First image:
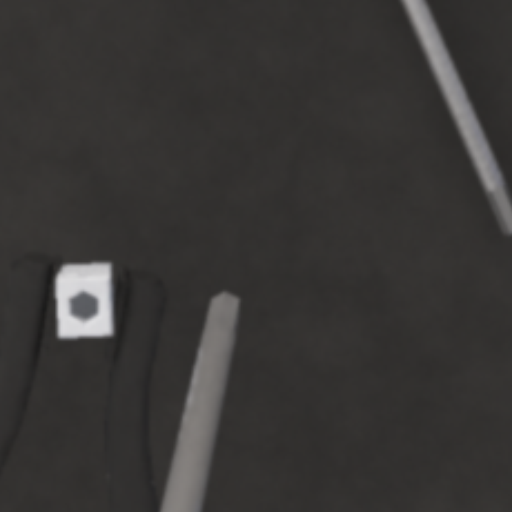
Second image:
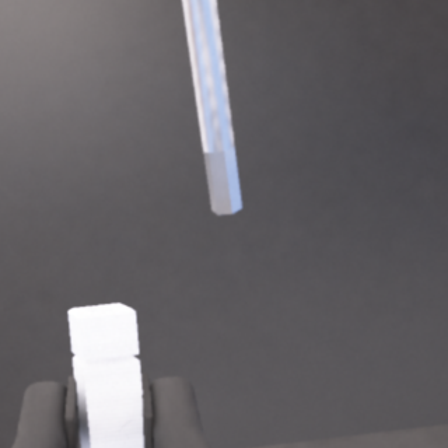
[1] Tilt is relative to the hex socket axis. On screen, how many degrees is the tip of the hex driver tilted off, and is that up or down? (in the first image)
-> 19°, up
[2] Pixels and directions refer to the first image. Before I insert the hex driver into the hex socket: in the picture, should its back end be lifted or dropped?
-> Lifted
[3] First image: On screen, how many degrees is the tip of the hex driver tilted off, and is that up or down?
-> 19°, up
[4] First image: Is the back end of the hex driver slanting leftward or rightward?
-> It slants leftward.
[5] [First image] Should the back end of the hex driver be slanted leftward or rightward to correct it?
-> It should be slanted rightward.
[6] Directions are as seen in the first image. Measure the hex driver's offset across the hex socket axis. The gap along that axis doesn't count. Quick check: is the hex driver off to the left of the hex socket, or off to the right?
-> It's off to the right.
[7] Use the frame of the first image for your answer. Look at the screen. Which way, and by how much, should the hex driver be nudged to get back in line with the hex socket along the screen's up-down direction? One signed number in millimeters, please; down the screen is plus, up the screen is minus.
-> +1.8 mm
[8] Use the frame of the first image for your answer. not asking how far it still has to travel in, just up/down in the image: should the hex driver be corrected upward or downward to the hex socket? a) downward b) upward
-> a
